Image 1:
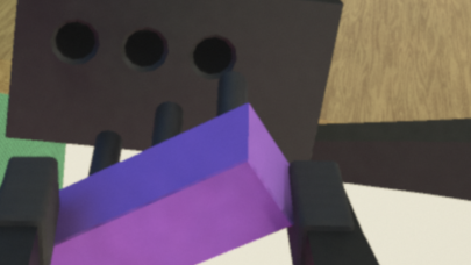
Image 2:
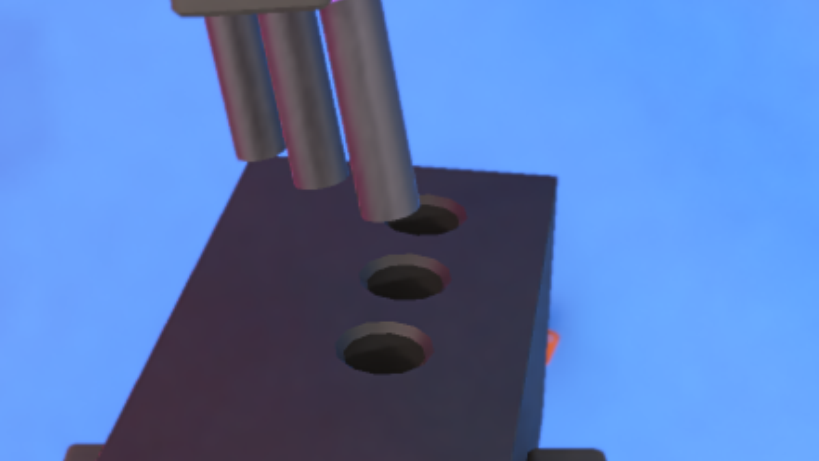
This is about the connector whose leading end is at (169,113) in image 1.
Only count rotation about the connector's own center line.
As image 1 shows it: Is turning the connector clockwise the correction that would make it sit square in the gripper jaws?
yes
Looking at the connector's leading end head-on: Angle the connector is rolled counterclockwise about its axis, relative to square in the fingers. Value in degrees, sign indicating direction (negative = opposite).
-31.8
